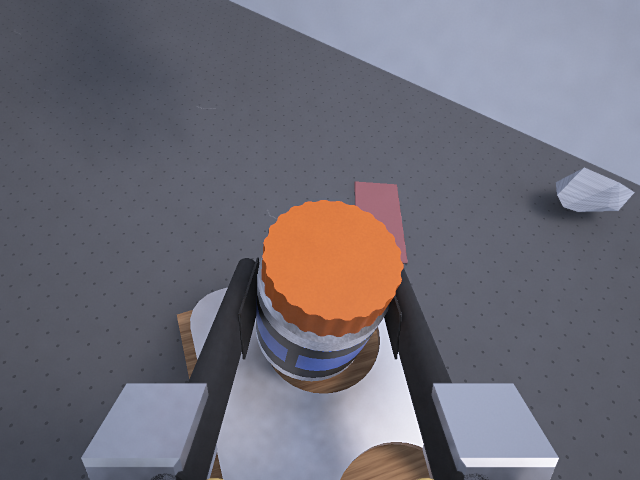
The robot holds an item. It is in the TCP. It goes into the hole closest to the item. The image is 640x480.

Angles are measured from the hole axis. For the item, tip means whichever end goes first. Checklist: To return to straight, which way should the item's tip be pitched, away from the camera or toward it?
The tip should be pitched 3° toward the camera.
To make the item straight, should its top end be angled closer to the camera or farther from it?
It should be angled farther from the camera.
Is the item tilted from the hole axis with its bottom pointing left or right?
left
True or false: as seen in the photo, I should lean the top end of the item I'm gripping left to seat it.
True
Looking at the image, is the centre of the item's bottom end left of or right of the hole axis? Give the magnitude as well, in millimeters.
left, 5.5 mm
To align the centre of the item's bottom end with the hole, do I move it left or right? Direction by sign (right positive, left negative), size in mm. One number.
5.5
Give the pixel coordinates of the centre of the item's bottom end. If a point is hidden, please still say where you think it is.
[309, 327]
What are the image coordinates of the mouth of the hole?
[321, 333]
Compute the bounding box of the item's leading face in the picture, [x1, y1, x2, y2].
[260, 284, 356, 377]
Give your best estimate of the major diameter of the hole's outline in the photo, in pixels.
117 px
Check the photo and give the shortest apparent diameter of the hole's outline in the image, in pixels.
108 px
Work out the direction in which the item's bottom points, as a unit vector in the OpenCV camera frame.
[-0.15, 0.57, 0.81]
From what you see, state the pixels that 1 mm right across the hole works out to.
2.3
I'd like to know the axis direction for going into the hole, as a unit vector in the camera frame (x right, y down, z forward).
[-0.07, 0.63, 0.77]
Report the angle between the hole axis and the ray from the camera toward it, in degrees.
26°
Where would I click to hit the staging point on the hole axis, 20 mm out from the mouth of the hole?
[325, 310]
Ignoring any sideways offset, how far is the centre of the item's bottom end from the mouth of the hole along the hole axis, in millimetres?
5.1 mm
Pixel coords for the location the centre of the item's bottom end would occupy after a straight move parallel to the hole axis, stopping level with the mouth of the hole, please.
[309, 332]
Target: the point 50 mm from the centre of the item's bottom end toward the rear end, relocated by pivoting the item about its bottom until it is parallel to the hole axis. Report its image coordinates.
[316, 256]
